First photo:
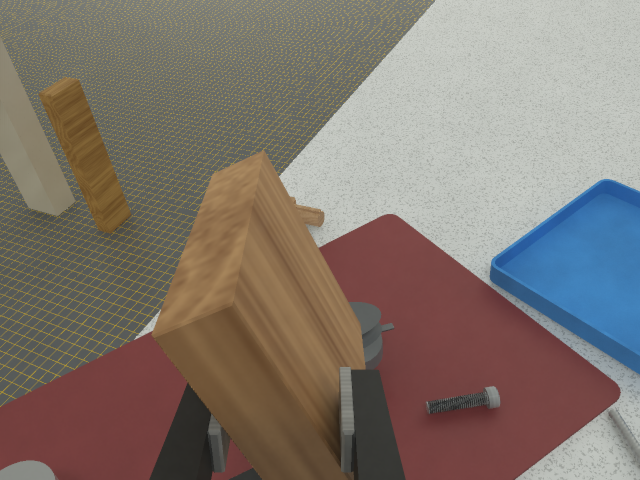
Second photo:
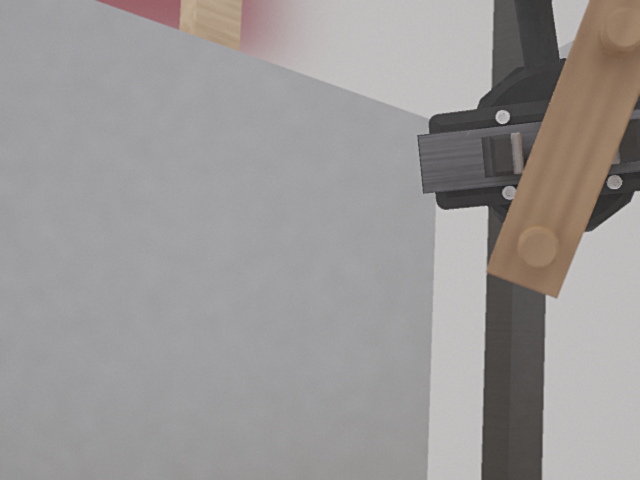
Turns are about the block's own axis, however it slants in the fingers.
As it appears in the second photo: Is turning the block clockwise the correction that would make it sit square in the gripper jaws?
no
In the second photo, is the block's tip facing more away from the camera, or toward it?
toward
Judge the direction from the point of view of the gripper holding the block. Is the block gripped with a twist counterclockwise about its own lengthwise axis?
yes
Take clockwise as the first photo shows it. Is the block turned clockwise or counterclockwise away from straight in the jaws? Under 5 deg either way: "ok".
counterclockwise
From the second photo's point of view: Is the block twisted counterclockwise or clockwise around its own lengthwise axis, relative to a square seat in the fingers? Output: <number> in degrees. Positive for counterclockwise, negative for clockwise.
-26
